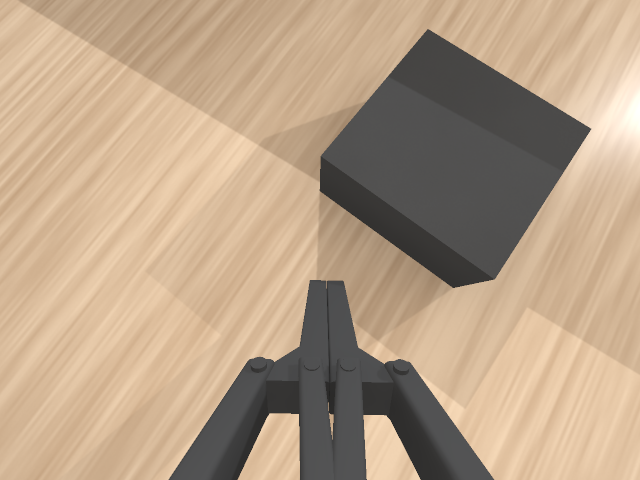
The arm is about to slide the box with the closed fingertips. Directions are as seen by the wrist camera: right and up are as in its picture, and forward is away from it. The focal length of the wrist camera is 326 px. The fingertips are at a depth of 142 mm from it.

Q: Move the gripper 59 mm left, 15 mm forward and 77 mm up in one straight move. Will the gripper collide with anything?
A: No
